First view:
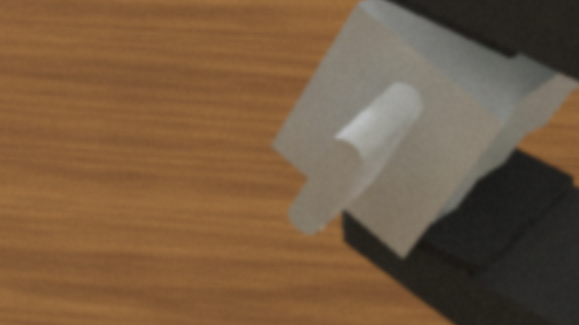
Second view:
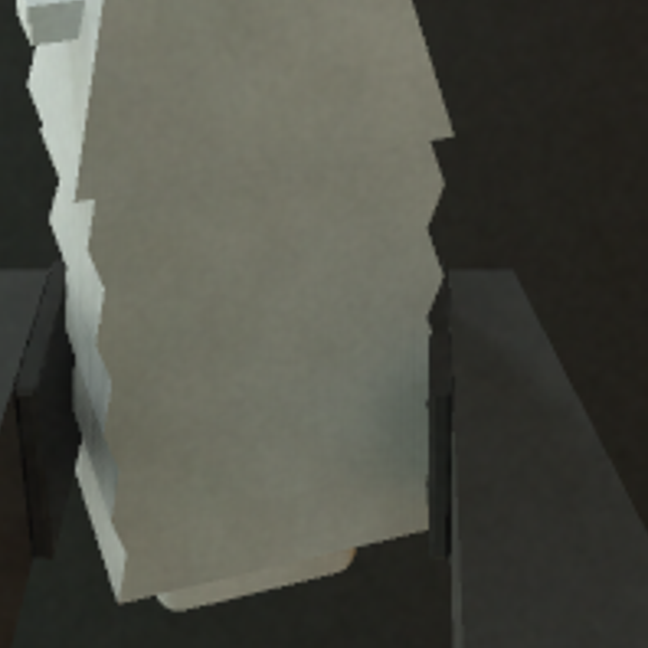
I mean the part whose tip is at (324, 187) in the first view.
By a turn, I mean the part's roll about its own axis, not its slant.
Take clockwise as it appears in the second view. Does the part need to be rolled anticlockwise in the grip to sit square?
No
